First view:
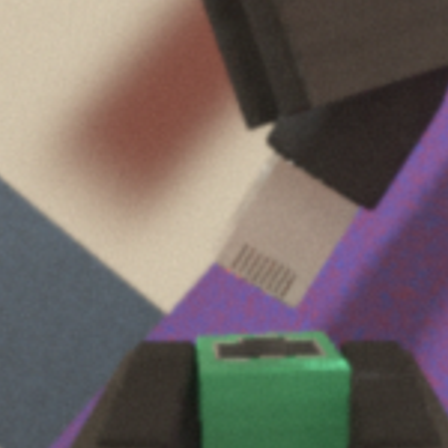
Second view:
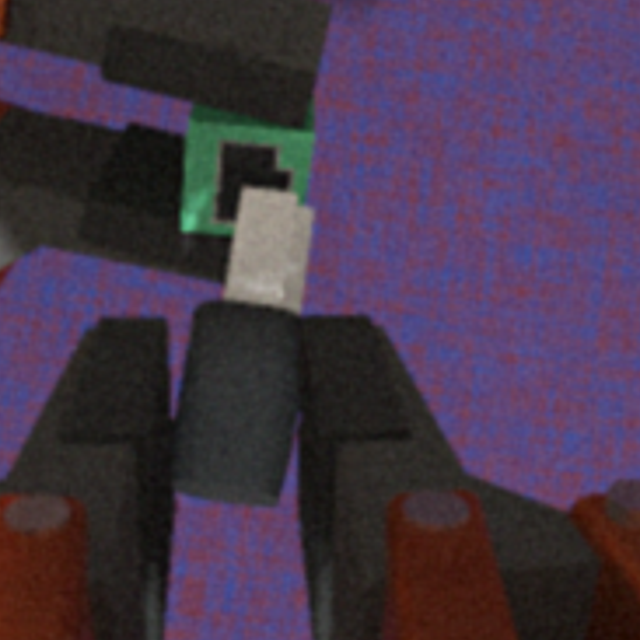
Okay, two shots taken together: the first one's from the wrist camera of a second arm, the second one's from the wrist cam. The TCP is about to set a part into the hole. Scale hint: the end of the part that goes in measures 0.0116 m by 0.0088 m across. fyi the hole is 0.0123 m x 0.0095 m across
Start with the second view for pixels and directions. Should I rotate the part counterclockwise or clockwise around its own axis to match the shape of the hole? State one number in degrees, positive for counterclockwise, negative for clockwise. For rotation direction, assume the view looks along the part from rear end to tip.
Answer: -2
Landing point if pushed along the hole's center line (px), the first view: [252, 343]
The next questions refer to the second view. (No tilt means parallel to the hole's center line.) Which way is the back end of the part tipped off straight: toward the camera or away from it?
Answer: The back end is tipped away from the camera.
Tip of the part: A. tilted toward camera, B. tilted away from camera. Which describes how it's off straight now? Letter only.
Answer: A
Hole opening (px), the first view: [268, 349]
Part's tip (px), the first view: [251, 279]
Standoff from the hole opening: 8.2 mm
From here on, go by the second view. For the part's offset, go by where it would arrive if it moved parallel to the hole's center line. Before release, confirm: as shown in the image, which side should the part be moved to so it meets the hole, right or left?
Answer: Left
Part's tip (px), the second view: [269, 210]
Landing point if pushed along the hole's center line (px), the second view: [271, 177]
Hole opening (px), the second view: [245, 185]
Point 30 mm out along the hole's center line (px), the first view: [265, 101]
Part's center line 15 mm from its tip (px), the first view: [316, 177]
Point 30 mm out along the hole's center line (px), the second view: [231, 326]
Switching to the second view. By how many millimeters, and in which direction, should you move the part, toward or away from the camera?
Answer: 1.5 mm away from the camera
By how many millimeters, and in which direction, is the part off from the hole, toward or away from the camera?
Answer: 1.5 mm toward the camera
